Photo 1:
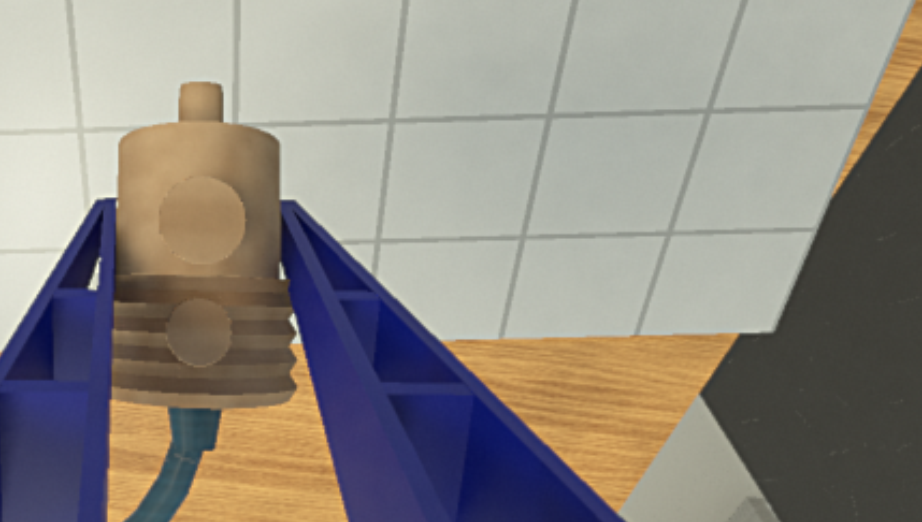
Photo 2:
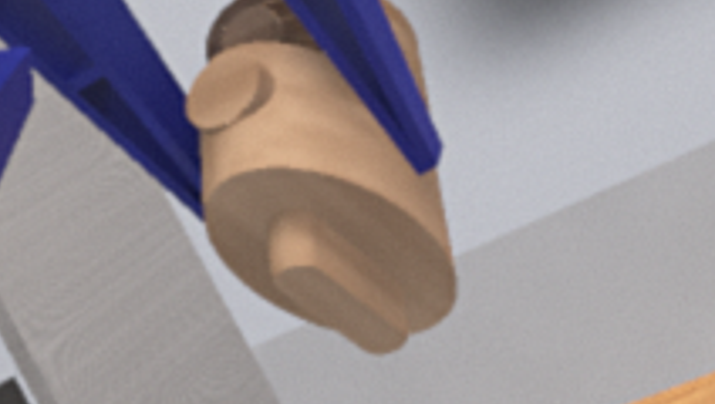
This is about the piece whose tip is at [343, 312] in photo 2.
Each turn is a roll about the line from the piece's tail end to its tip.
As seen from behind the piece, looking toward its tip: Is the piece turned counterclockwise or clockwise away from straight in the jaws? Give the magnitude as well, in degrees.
Counterclockwise, 3 degrees
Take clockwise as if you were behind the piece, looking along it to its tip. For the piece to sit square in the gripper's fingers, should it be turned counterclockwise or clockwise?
Clockwise
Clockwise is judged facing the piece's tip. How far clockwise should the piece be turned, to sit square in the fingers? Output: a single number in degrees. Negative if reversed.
-3
